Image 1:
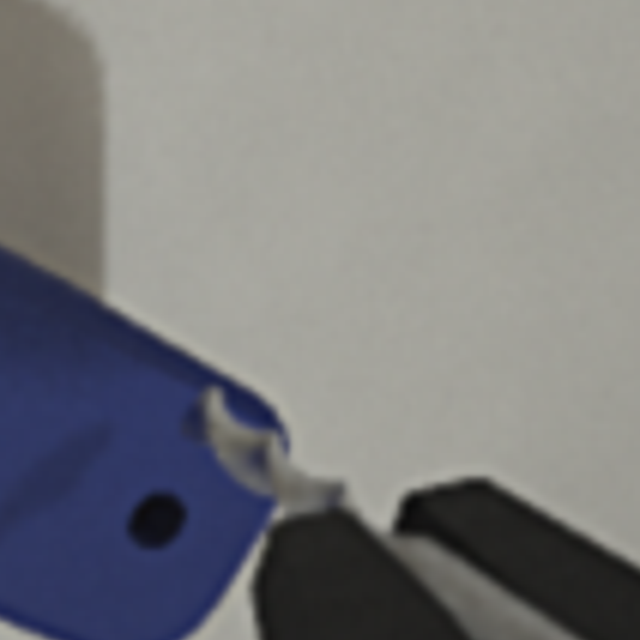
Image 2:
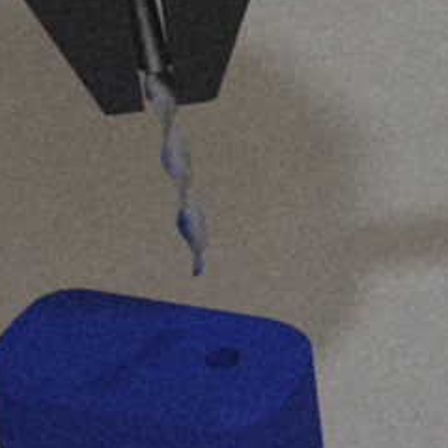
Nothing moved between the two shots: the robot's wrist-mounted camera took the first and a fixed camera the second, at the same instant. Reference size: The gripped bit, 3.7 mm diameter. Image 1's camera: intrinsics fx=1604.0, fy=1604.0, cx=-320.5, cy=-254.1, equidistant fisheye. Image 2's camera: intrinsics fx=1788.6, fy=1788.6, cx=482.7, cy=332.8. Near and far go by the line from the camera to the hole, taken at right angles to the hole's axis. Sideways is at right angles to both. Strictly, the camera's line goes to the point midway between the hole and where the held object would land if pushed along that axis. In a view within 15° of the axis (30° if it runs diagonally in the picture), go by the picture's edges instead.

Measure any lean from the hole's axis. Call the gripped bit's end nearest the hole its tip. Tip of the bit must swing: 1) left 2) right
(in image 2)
1

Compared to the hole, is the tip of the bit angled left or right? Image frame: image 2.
Right.

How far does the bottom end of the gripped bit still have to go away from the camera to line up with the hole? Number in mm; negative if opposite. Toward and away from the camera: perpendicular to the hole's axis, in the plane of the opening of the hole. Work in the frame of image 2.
-10

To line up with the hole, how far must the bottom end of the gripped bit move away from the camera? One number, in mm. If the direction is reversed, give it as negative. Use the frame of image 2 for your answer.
-10

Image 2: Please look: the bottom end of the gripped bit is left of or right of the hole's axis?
Left
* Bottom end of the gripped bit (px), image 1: (200, 411)
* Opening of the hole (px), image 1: (157, 521)
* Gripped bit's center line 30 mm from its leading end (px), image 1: (423, 582)
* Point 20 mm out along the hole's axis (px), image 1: (289, 631)
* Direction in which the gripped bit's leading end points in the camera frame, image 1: [-0.07, 0.10, 0.99]
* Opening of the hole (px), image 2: (221, 358)
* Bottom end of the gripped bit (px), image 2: (201, 267)
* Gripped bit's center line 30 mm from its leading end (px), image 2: (152, 56)
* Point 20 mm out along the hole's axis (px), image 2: (200, 222)
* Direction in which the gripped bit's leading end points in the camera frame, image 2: [0.10, 0.80, 0.60]
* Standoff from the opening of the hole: 7 mm
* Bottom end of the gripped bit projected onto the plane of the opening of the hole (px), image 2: (209, 312)
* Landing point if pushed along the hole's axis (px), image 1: (157, 383)
